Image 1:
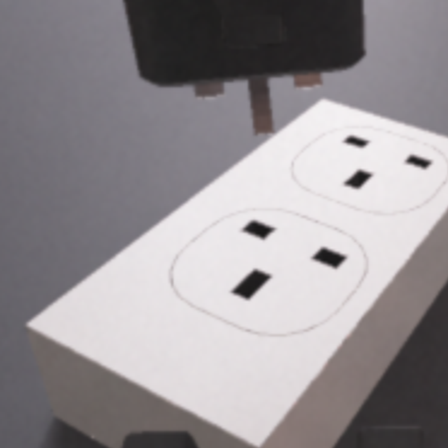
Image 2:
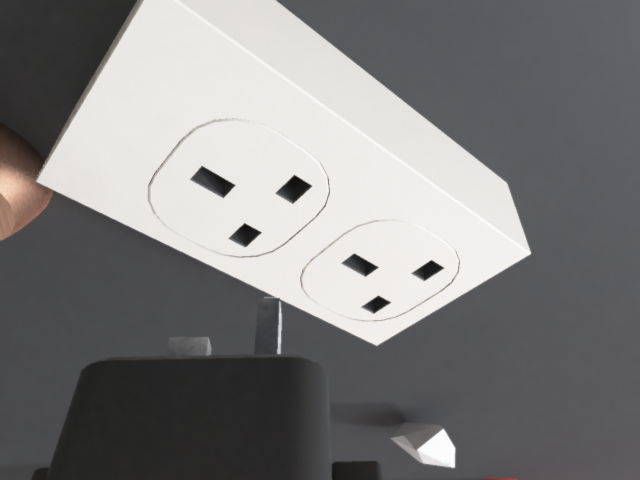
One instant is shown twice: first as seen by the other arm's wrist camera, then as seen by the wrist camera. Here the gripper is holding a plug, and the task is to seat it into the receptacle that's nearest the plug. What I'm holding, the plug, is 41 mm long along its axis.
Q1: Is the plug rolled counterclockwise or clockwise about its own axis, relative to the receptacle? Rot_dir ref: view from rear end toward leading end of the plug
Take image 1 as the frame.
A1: Counterclockwise
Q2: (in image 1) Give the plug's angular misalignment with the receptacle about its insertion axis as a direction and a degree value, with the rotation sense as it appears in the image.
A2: anticlockwise 39.8 deg
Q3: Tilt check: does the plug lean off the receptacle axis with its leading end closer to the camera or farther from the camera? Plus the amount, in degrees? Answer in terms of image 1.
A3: Closer, 1.4 degrees
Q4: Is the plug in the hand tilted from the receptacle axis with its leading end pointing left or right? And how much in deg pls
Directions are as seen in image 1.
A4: Right, 2.3 degrees
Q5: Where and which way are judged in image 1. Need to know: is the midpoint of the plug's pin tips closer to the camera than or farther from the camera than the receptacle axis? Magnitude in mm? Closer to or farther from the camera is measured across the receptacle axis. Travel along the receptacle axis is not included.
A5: Farther, 2.3 mm
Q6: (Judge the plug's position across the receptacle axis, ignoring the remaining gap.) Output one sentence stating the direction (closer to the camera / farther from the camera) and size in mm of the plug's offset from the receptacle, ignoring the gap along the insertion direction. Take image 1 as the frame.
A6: The plug is 2.3 mm farther from the camera.
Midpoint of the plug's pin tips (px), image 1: [261, 109]
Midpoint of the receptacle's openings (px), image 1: [270, 265]
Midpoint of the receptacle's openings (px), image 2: [238, 196]
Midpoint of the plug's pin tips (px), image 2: [227, 340]
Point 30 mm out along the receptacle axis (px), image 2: [223, 289]
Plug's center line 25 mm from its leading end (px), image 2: [213, 461]
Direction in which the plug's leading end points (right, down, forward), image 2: [-0.02, -0.70, 0.71]
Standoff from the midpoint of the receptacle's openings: 42.8 mm
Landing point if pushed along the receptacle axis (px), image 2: [247, 198]
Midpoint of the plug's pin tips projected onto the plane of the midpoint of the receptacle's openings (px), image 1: [272, 258]
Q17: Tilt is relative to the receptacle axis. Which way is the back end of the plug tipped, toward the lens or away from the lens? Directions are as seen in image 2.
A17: Toward the lens
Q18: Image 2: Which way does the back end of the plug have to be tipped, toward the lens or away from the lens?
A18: Away from the lens
